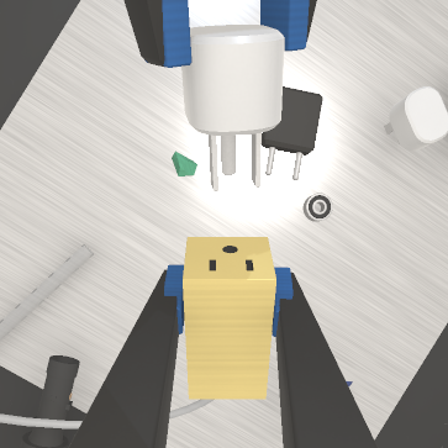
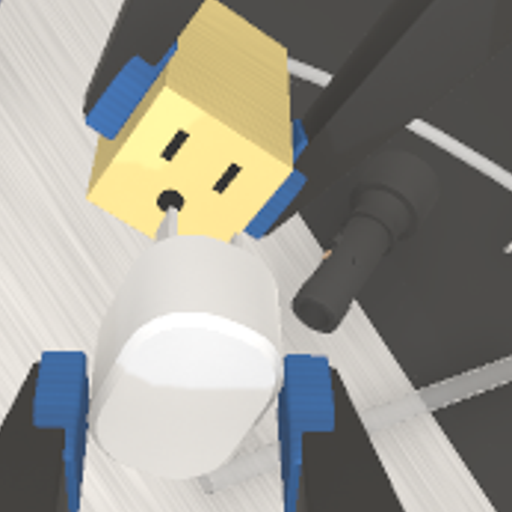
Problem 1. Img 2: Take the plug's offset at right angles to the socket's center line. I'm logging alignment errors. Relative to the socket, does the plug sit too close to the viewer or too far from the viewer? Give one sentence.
It sits too close to the viewer.

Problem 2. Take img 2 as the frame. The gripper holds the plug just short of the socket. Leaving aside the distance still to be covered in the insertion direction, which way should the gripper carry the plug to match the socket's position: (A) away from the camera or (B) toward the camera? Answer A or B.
A

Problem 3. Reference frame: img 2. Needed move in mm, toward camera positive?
-1.7 mm

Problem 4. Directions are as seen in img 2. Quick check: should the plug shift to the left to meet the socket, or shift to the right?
It should shift to the left.

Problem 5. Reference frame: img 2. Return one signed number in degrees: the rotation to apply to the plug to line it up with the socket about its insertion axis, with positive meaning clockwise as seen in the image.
9

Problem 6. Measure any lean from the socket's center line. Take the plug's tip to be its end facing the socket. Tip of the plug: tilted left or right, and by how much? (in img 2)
Left by 2°

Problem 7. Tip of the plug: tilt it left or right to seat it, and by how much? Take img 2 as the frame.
Right by 2°
